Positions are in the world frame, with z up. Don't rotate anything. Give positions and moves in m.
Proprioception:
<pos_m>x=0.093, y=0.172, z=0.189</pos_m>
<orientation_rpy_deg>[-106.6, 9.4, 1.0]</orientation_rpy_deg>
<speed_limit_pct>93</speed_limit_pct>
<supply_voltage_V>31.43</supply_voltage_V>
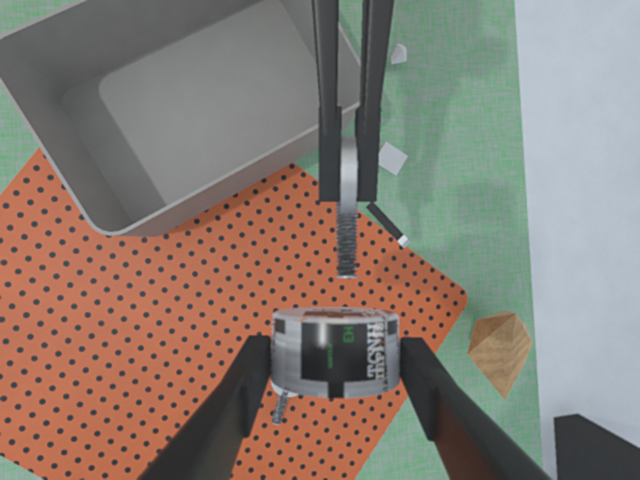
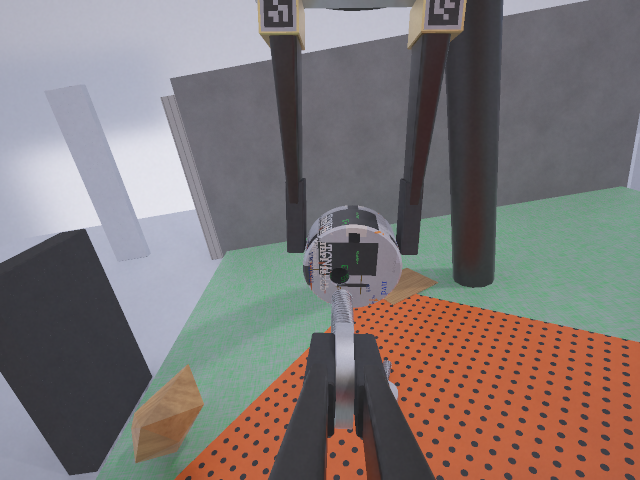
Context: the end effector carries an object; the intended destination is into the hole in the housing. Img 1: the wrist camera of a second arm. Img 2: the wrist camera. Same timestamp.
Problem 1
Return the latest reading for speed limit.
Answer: 93%
